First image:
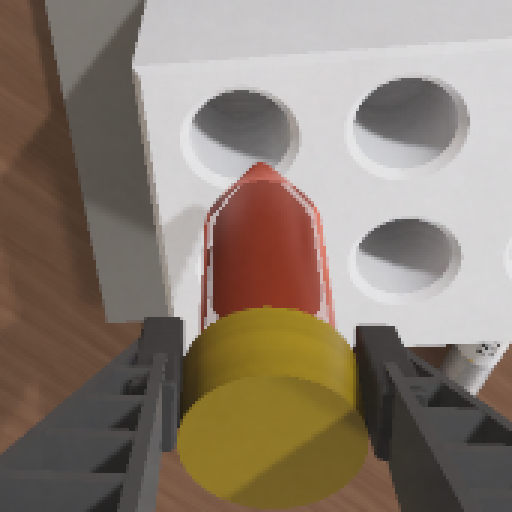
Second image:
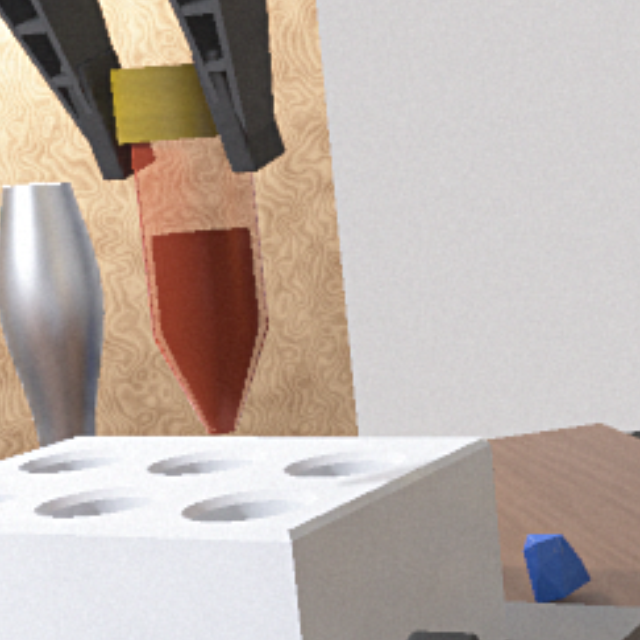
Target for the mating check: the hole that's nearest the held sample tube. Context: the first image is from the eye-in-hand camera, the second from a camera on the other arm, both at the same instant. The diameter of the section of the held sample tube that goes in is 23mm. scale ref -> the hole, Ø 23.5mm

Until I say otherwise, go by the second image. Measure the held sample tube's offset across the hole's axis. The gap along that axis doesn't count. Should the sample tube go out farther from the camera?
No

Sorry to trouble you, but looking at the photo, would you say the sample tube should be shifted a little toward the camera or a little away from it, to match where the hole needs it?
toward

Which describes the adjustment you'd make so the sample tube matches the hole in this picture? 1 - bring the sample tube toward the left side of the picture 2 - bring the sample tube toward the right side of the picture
2

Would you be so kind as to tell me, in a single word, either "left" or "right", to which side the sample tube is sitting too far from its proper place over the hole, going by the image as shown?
left

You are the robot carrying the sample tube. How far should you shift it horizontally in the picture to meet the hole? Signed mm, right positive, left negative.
+3.7 mm
